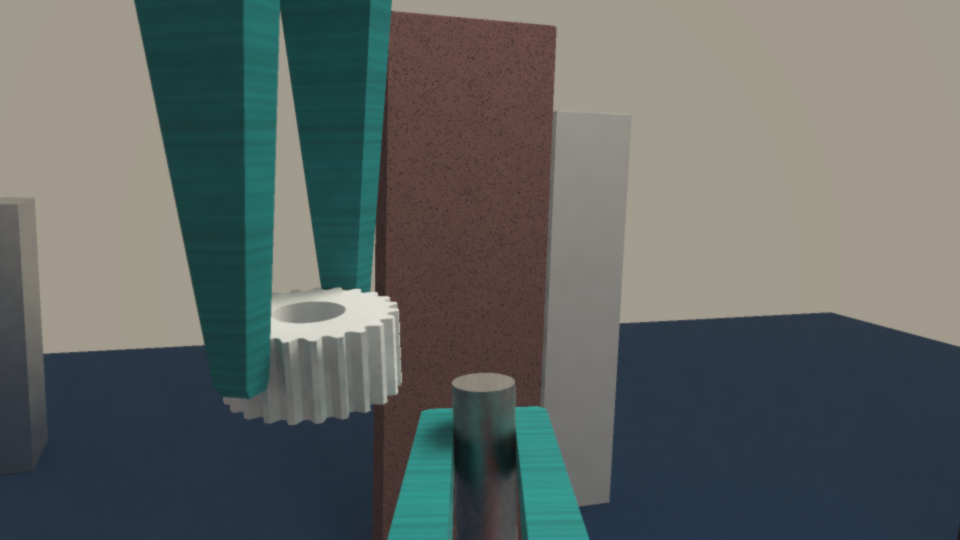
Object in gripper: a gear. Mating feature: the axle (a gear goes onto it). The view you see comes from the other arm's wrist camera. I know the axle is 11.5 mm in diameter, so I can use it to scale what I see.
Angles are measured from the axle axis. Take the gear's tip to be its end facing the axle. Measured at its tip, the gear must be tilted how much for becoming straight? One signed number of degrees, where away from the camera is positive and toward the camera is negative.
-5°
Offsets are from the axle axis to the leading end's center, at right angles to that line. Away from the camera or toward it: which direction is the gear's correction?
Away from the camera.
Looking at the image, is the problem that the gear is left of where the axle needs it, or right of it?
It's left of it.
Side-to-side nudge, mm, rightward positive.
30 mm
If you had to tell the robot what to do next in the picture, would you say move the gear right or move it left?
I'd say move it right.
